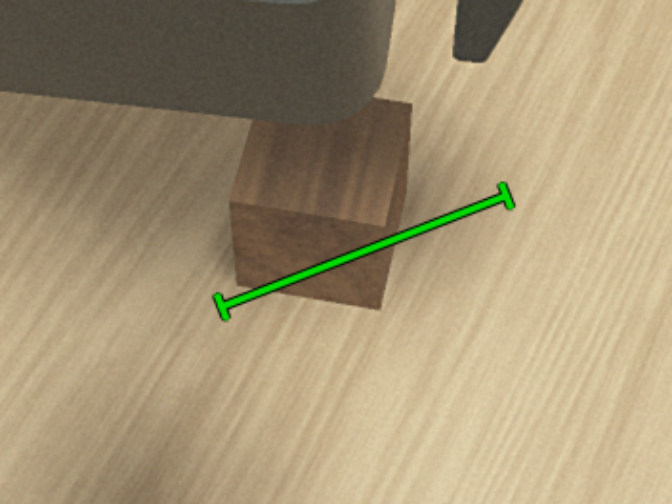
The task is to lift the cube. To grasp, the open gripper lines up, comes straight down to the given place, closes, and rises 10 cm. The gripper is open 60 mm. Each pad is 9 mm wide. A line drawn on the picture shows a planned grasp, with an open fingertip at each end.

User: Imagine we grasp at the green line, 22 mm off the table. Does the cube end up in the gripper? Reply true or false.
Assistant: false
